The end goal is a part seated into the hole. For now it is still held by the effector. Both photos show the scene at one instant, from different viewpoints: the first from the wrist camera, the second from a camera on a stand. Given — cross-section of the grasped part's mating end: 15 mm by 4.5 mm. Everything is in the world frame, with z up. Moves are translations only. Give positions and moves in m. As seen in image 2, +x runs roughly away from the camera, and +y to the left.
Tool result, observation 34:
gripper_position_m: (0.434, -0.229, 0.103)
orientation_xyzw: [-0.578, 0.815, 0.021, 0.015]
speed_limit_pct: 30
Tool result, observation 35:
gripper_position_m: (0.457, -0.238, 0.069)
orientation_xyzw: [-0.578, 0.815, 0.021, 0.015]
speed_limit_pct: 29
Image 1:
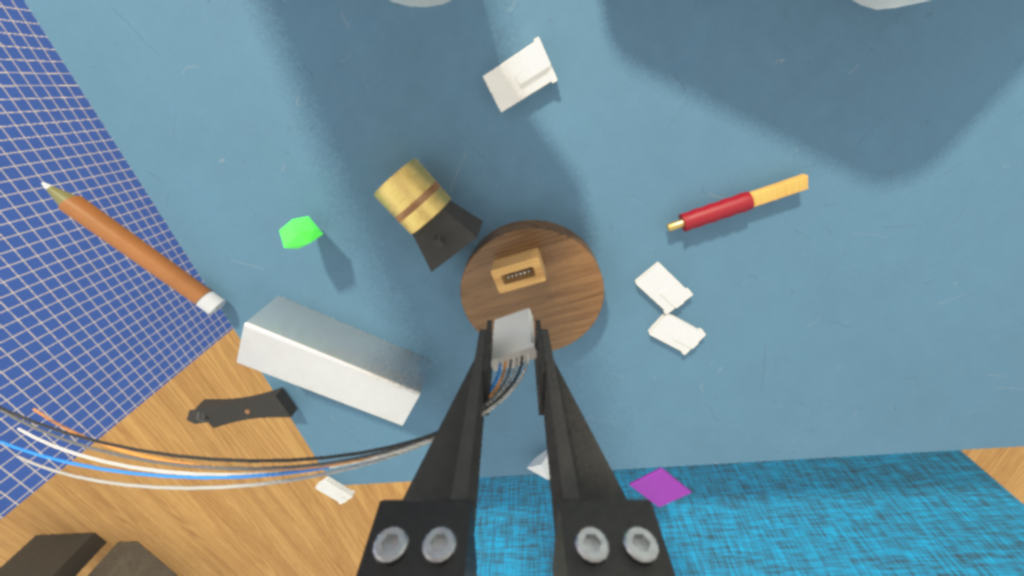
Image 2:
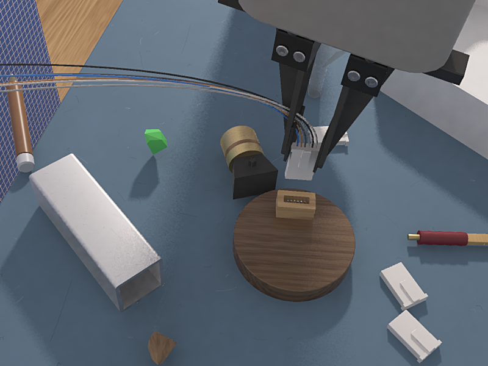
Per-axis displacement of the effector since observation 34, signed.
(0.023, -0.009, -0.034)

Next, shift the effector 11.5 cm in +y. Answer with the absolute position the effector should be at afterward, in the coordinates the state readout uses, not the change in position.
(0.457, -0.123, 0.069)

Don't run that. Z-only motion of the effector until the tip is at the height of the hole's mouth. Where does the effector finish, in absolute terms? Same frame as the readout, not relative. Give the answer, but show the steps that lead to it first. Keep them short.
Now at (0.457, -0.238, 0.069)
Move by (0.000, 0.000, -0.027)
x: 0.457 + 0.000 = 0.457
y: -0.238 + 0.000 = -0.238
z: 0.069 - 0.027 = 0.042
=> (0.457, -0.238, 0.042)
